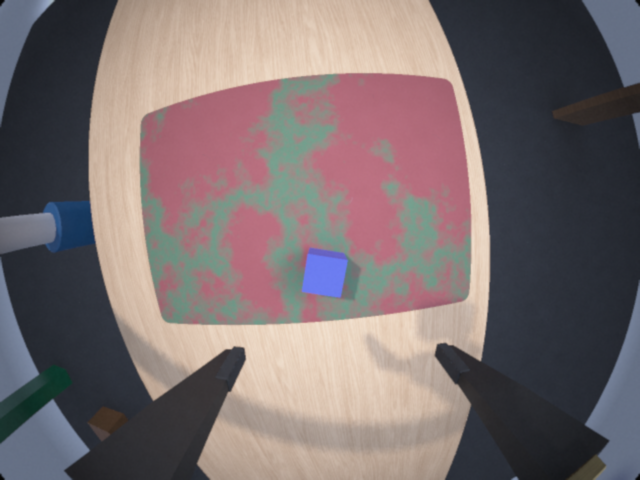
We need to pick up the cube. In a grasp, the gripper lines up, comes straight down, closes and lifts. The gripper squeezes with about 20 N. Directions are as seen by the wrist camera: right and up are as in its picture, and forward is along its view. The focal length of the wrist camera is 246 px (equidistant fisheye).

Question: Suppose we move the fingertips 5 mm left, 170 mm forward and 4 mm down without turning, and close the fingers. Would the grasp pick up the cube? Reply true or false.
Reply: false

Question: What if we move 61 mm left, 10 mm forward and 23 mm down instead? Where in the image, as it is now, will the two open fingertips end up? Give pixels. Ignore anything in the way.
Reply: [155, 367] and [300, 389]

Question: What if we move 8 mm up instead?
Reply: [244, 337] and [437, 334]

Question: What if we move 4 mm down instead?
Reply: [246, 361] and [433, 357]

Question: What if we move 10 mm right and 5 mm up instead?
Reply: [268, 344] and [455, 336]

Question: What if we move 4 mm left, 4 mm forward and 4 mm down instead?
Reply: [241, 355] and [422, 353]

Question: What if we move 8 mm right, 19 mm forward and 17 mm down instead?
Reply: [274, 366] and [430, 361]

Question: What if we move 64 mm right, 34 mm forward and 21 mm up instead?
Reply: [378, 291] and [498, 283]

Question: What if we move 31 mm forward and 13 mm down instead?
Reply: [262, 350] and [410, 348]
